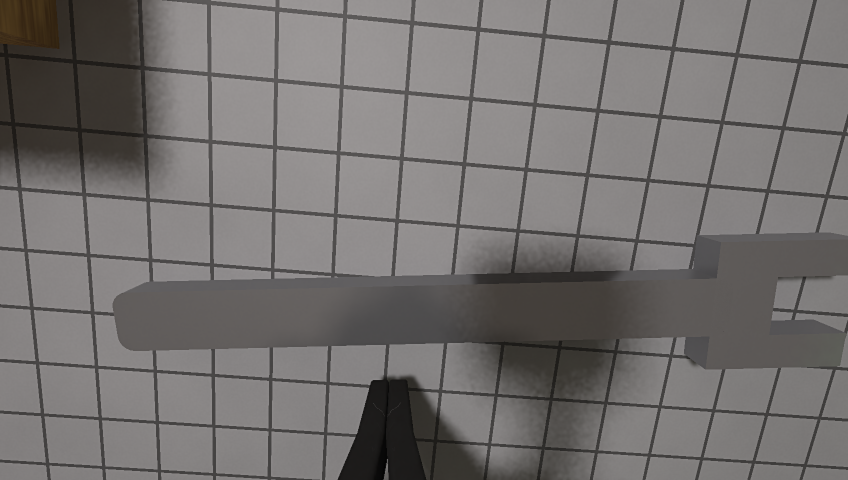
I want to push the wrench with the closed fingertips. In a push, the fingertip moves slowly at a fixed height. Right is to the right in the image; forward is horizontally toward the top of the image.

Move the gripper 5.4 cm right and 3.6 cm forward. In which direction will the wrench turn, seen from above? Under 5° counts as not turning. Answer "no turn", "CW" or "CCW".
no turn

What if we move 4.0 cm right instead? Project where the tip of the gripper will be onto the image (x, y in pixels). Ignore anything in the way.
(515, 395)

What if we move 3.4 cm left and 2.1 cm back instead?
(286, 455)
